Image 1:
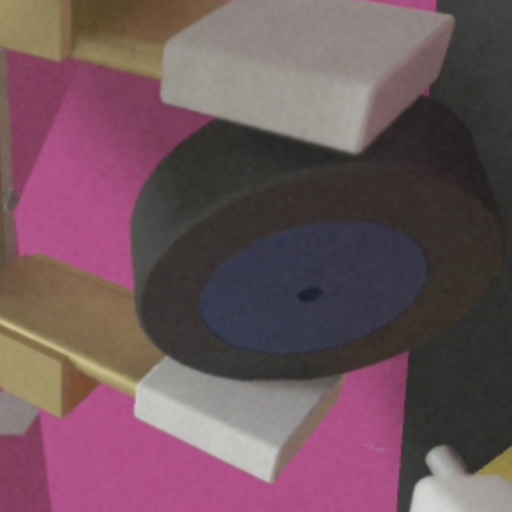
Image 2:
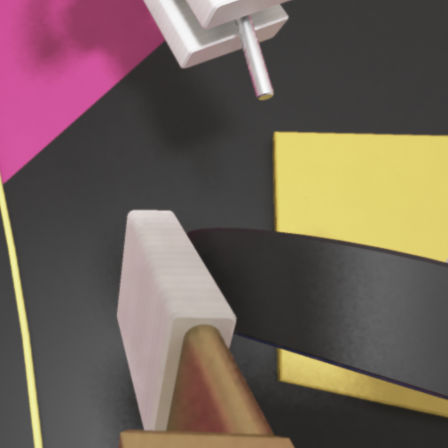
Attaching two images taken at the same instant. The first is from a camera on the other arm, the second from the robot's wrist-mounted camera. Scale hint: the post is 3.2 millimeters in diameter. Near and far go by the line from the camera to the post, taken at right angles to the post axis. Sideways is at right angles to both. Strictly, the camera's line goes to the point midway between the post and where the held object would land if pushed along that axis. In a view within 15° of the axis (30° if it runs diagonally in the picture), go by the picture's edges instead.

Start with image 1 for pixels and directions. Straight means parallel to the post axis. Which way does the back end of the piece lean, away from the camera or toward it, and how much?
Toward the camera, 16 degrees.

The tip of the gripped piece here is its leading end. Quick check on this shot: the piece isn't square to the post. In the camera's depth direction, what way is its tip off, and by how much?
Away from the camera, 16°

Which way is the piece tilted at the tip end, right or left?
Left

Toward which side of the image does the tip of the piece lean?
Left
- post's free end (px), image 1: [439, 454]
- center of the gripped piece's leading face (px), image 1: [310, 294]
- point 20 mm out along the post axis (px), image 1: [373, 353]
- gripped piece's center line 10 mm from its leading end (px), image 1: [299, 242]
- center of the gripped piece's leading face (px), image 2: [330, 271]
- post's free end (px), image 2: [265, 97]
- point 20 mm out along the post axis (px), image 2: [292, 188]
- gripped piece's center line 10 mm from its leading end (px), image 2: [323, 328]
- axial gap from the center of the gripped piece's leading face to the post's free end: 36 mm
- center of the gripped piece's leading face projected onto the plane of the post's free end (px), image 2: [276, 89]
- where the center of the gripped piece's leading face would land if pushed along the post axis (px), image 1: [409, 459]

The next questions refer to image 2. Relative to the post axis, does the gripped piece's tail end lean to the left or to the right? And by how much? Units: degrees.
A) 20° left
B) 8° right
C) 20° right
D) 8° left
A

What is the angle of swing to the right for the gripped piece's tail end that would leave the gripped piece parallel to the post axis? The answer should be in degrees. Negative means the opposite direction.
+20
